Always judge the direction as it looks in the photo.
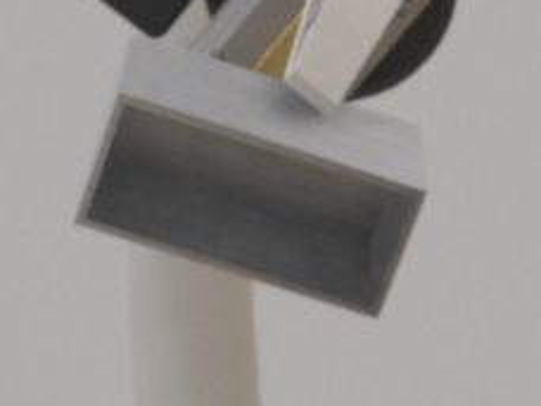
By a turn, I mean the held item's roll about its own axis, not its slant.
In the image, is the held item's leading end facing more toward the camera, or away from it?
toward
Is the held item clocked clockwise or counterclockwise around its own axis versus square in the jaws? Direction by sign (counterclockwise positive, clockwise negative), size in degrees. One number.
19
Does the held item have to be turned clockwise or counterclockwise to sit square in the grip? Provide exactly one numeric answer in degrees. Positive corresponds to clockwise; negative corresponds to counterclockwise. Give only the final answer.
19
